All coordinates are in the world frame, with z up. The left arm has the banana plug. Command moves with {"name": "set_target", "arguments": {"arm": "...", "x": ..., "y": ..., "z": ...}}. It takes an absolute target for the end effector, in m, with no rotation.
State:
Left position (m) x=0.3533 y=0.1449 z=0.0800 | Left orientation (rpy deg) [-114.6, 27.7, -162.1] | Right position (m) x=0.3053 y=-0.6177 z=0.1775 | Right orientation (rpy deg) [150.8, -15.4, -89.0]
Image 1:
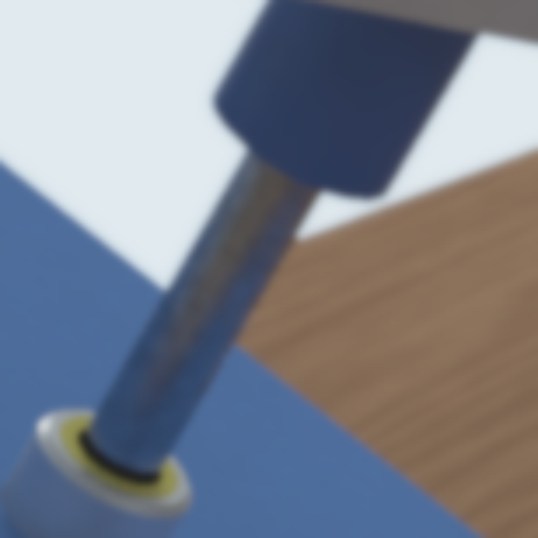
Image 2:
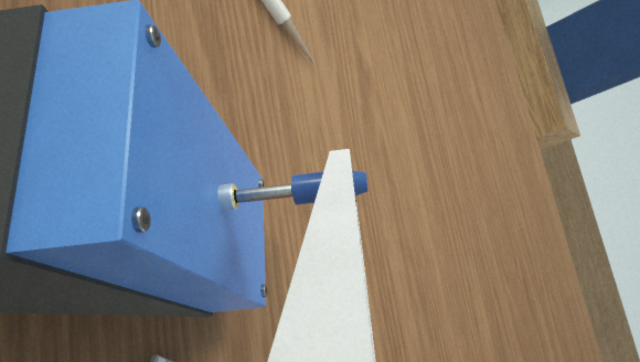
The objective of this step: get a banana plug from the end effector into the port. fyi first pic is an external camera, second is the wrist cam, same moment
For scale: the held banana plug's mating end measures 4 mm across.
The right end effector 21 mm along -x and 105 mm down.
{"name": "set_target", "arguments": {"arm": "right", "x": 0.2843, "y": -0.6177, "z": 0.0725}}
